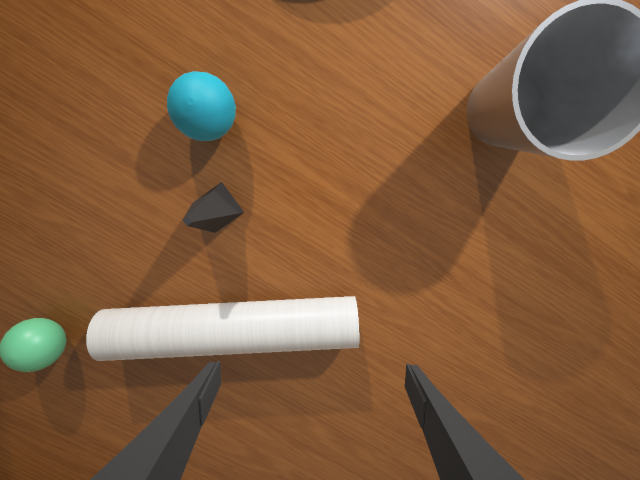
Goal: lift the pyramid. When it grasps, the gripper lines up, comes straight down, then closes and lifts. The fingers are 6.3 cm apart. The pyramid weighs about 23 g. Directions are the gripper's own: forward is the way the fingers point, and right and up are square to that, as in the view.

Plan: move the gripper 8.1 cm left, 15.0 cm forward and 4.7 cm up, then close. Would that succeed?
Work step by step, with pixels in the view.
Open fingertips: (163, 193) and (249, 195)
Their height above the table: 3.0 cm
Way in: clear.
The fingers overlap it by 1.7 cm from their tips.
They meet a corner or a slope.
That's too steep for friction to hold.
Answer: No.
